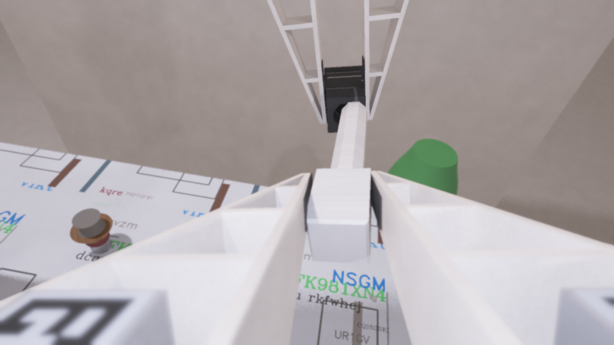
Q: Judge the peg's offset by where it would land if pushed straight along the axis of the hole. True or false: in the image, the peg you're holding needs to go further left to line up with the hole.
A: True

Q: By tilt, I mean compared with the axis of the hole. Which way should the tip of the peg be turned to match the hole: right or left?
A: Left

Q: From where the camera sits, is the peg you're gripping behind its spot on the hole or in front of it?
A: In front

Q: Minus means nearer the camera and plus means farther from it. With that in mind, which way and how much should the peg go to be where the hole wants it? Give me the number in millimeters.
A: +4.9 mm
